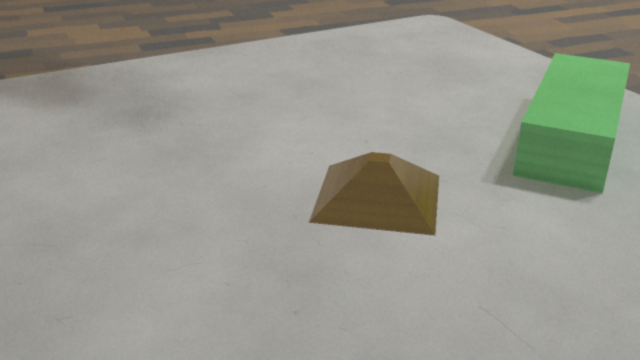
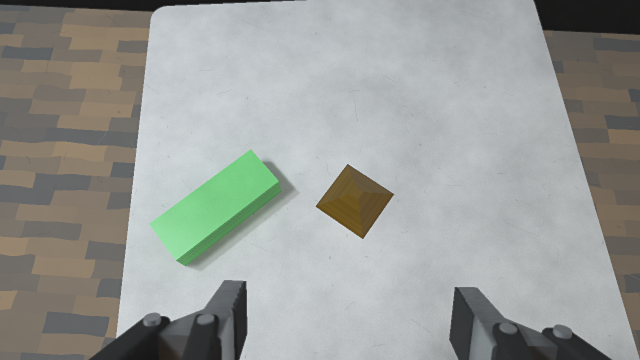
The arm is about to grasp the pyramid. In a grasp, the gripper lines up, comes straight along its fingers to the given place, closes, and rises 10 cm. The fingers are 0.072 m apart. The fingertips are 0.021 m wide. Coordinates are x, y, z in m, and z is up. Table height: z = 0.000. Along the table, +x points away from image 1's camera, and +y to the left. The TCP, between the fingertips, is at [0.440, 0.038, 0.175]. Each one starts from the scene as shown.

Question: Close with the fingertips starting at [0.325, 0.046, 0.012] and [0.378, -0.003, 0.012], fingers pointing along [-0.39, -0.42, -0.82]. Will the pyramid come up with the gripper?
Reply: No.

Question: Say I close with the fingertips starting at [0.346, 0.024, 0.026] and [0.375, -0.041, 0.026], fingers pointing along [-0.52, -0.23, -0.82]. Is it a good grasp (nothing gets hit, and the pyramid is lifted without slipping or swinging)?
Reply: No
